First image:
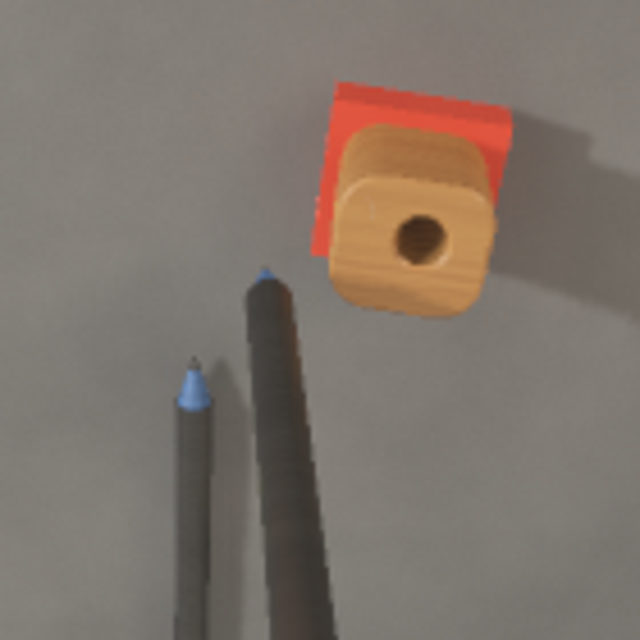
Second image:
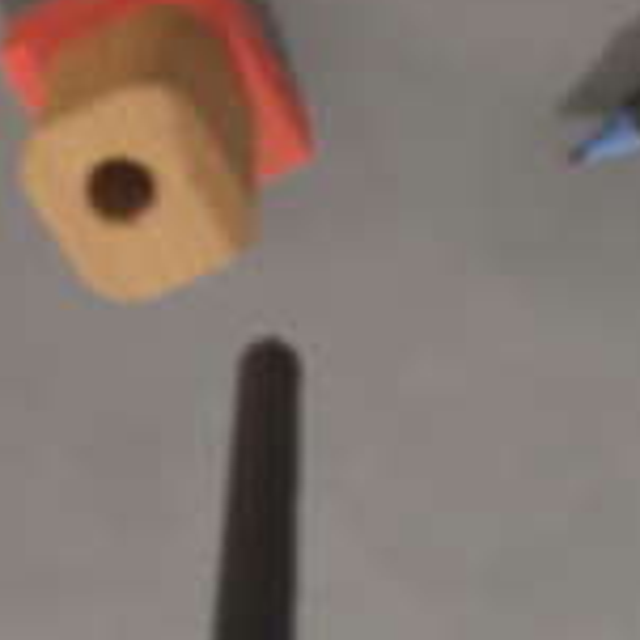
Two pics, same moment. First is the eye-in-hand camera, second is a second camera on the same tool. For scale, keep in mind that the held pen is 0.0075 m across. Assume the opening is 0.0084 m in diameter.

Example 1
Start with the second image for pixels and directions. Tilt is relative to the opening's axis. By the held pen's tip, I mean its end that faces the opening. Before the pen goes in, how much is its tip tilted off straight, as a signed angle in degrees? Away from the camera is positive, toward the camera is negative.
+8.7°
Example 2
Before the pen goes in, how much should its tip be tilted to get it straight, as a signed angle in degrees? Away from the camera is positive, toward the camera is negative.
-8.7°
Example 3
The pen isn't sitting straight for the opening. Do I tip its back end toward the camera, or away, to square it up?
Away
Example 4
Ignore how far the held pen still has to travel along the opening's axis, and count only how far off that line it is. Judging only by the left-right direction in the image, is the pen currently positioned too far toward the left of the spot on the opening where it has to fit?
No
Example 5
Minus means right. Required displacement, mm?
19.7 mm
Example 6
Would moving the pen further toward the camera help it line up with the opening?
Yes
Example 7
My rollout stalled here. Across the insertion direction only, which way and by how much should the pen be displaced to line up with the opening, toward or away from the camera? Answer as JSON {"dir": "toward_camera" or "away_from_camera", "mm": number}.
{"dir": "toward_camera", "mm": 15.8}
